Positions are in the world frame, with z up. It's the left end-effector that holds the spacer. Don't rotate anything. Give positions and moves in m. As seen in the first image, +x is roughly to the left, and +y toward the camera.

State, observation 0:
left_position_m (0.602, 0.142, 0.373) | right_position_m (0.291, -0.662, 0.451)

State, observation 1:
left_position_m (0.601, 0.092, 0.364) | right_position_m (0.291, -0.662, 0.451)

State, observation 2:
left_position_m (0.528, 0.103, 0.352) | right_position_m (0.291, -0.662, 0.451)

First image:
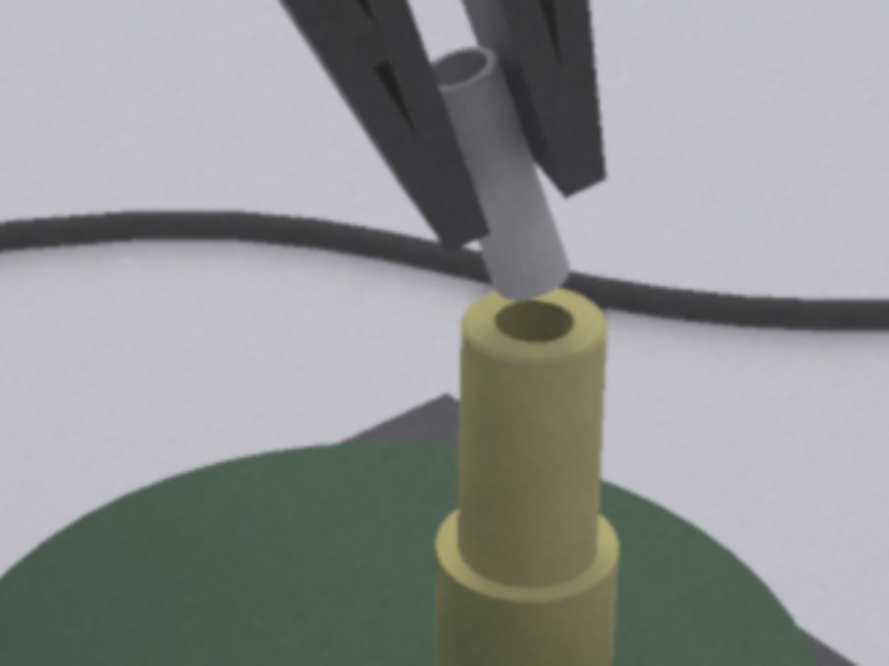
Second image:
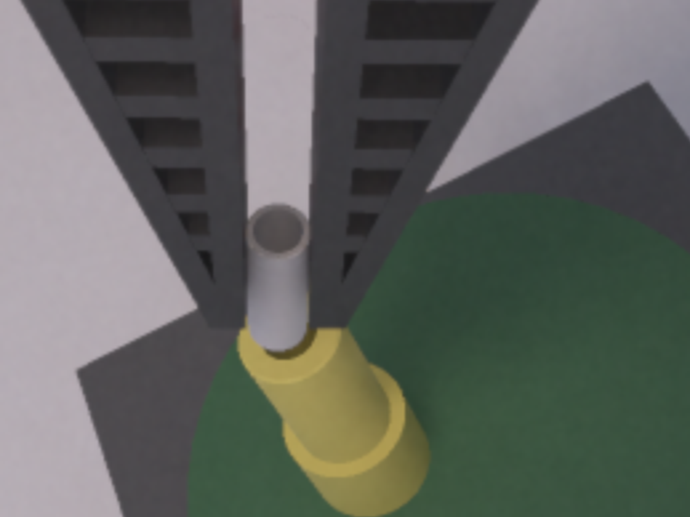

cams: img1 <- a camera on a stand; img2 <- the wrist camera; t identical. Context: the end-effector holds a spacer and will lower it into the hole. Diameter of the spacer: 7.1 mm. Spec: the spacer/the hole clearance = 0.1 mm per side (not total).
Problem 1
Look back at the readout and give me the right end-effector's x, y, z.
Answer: (0.291, -0.662, 0.451)

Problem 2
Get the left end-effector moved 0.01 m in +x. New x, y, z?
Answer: (0.538, 0.103, 0.352)
